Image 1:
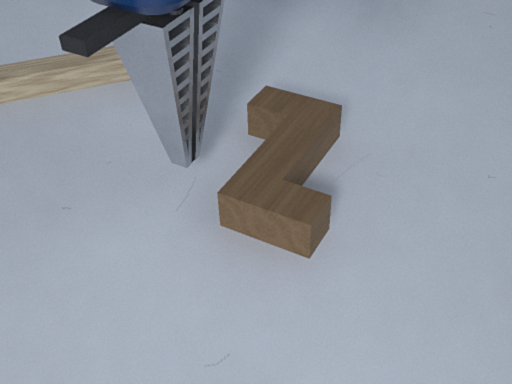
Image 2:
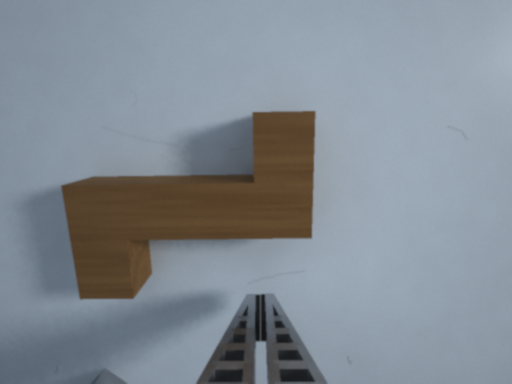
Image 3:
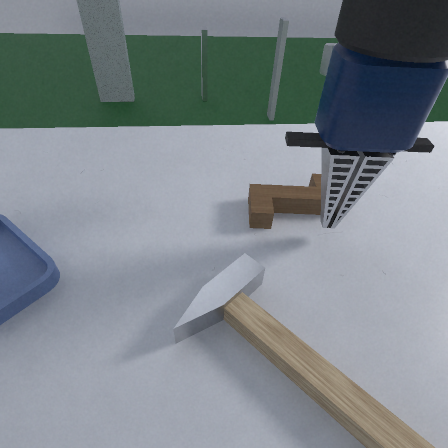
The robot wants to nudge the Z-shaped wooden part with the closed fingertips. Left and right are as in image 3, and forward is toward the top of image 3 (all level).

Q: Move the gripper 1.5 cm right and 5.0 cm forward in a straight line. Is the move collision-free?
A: No
